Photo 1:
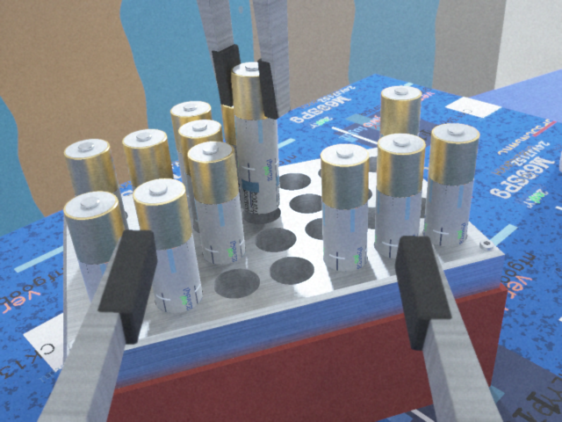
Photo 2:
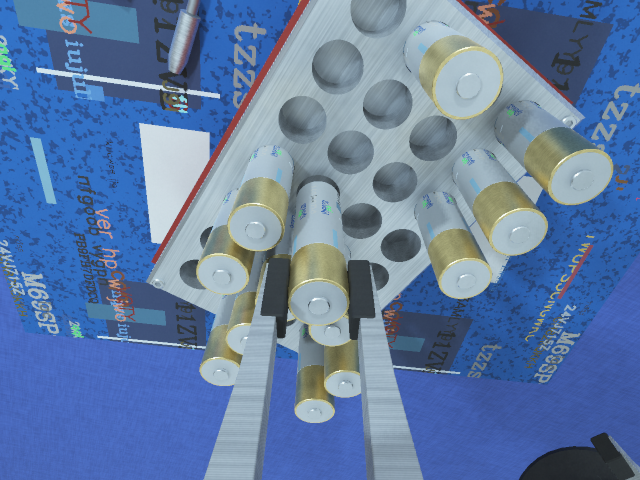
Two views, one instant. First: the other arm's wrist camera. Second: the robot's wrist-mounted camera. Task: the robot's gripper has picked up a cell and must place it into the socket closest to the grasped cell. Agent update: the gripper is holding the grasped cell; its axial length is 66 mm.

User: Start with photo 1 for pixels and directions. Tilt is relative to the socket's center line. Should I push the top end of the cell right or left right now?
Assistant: Left
